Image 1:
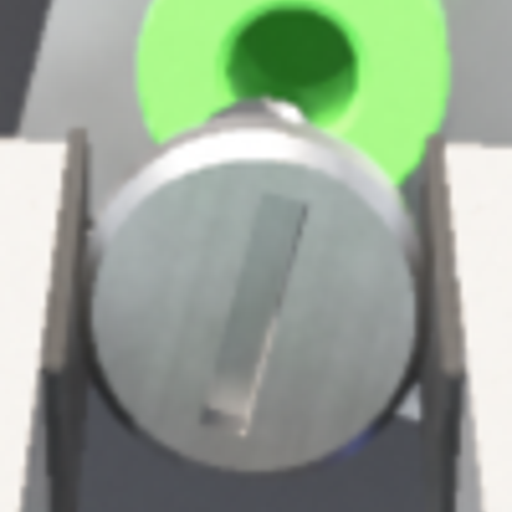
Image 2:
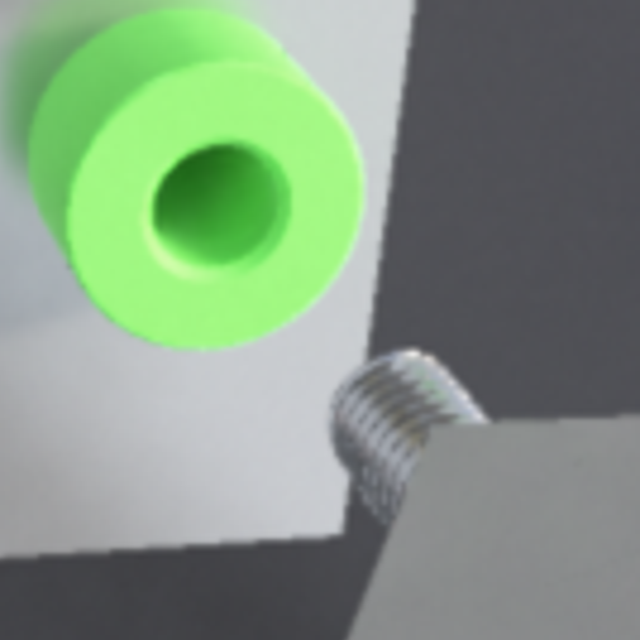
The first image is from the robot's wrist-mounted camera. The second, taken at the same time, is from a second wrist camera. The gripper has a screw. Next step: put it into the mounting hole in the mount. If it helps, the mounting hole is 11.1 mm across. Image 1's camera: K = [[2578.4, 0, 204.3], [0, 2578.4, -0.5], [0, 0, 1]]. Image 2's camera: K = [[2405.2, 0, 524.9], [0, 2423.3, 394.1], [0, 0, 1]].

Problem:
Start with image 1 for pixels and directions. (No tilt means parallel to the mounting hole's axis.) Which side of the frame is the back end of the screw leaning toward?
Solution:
Right

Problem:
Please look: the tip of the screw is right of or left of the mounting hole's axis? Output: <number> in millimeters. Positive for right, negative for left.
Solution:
-1.0

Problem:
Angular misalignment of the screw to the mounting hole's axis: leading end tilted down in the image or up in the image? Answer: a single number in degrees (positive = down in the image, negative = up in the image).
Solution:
2

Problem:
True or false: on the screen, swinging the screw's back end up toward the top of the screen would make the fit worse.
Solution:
True

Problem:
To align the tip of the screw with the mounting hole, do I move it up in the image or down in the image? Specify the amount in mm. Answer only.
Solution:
Down, 1.2 mm

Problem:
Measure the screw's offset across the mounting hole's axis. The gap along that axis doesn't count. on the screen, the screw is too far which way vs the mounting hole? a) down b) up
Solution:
b
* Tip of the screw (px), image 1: (255, 168)
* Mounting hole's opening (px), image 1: (292, 74)
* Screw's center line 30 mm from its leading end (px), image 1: (254, 271)
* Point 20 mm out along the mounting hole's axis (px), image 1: (281, 125)
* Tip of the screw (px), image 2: (389, 410)
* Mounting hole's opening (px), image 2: (218, 211)
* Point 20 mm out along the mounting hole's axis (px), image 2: (291, 312)
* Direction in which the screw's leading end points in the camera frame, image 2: [-0.42, -0.48, 0.77]
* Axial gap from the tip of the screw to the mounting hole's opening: 39.2 mm
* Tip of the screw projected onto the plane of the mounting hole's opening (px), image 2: (229, 197)
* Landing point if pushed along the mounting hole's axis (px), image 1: (280, 60)

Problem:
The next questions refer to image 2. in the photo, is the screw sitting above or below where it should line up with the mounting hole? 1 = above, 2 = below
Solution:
1
